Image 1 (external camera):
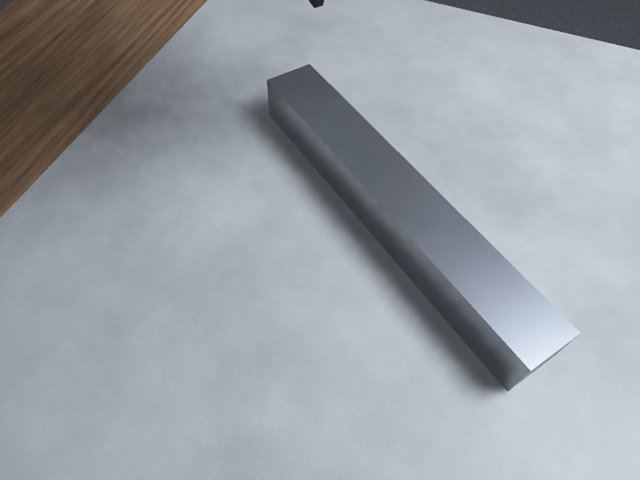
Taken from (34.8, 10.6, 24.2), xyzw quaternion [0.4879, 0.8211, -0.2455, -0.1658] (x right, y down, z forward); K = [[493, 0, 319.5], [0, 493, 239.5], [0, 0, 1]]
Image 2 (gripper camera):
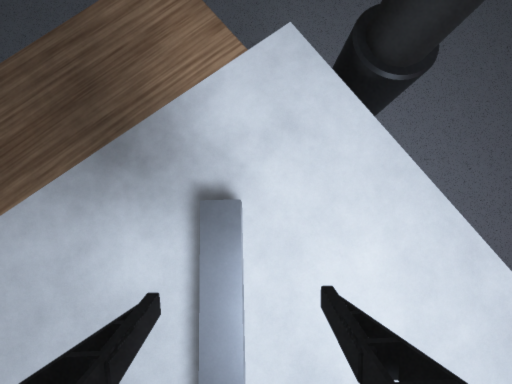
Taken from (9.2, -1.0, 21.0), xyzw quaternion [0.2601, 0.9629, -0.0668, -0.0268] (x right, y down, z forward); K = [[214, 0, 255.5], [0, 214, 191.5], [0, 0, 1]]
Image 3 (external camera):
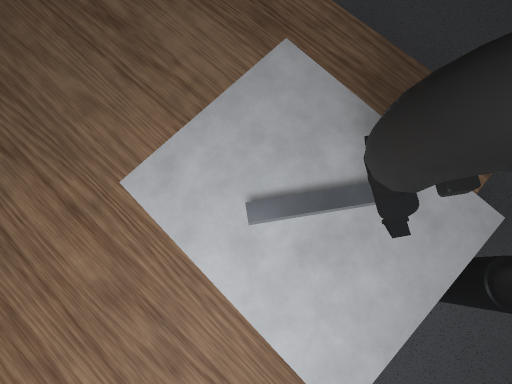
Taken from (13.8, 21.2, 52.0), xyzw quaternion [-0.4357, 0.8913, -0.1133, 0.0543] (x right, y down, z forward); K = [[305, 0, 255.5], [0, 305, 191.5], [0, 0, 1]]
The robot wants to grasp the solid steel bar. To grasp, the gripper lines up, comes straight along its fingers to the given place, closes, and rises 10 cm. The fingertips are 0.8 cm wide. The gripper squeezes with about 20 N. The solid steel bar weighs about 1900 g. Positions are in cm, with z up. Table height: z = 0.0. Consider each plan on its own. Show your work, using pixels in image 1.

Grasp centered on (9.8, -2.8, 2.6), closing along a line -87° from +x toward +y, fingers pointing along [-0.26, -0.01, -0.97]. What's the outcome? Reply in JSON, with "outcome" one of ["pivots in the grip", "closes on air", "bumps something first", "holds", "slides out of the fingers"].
Open fingertips: (265, 61) and (355, 90)
Their height above the table: 2.6 cm
Way in: clear.
The fingers overlap it by 0.5 cm from their tips.
They meet a corner or a slope.
That's too steep for friction to hold.
Answer: {"outcome": "slides out of the fingers"}

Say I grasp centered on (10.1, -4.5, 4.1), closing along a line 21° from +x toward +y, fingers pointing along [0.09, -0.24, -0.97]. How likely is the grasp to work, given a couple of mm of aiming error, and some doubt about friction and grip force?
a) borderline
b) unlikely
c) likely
Open fingertips: (276, 84) and (293, 22)
Their height above the table: 4.1 cm
Way in: clear.
Between the pads: nothing. They close 1.0 cm short of it.
Answer: b
